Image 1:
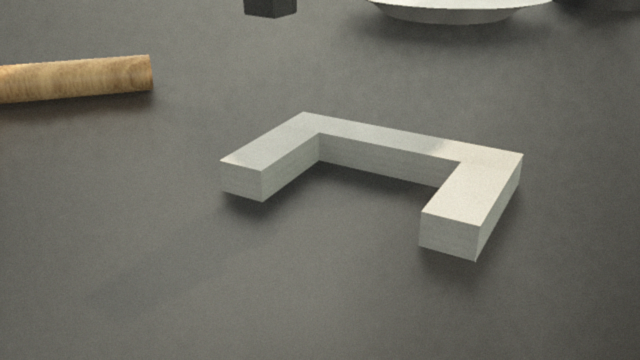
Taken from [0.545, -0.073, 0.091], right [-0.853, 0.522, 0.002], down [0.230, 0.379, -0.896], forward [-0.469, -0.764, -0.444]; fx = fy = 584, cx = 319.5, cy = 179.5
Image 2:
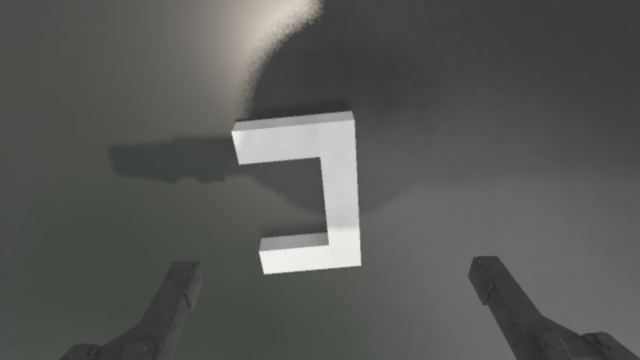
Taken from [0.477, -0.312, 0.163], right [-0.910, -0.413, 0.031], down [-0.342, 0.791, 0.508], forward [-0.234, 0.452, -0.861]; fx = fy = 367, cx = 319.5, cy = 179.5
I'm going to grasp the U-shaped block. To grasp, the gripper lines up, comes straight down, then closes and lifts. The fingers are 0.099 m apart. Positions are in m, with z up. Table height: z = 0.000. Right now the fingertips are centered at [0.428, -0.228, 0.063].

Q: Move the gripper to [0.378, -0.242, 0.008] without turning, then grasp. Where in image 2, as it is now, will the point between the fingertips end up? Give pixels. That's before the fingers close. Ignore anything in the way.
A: [428, 201]

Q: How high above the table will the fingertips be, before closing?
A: 0.008 m

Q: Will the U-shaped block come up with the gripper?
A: No.

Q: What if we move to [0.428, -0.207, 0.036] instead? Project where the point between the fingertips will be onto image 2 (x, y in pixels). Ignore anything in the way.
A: [313, 255]

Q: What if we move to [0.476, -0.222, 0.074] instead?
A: [195, 262]

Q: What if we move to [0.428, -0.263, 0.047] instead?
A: [375, 171]

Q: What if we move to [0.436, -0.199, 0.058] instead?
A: [288, 303]

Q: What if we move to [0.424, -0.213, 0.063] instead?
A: [330, 297]

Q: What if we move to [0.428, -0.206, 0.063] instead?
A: [312, 306]

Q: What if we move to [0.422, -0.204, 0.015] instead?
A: [320, 236]
